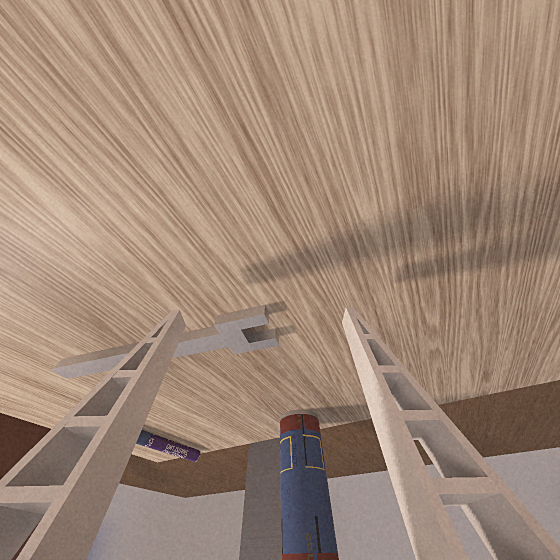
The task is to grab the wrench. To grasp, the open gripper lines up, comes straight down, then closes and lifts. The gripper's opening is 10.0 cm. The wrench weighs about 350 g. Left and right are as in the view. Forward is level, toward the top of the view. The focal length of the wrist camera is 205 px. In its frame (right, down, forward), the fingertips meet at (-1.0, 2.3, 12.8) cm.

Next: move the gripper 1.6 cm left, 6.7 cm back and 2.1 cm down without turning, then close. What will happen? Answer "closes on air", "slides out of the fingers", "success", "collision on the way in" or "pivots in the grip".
collision on the way in

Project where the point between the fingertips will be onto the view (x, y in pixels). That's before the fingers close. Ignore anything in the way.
(249, 352)
